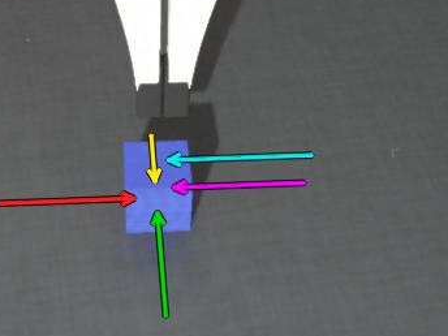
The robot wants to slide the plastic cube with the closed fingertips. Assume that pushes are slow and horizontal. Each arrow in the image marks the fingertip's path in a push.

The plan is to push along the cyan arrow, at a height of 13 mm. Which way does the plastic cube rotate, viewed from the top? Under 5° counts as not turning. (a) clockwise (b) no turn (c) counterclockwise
c
